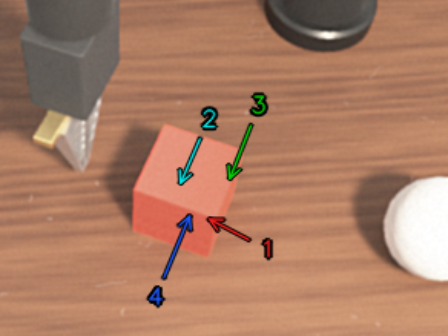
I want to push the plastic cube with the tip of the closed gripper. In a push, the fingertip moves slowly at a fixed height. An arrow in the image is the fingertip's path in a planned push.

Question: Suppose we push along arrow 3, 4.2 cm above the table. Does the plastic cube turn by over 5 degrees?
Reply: Yes
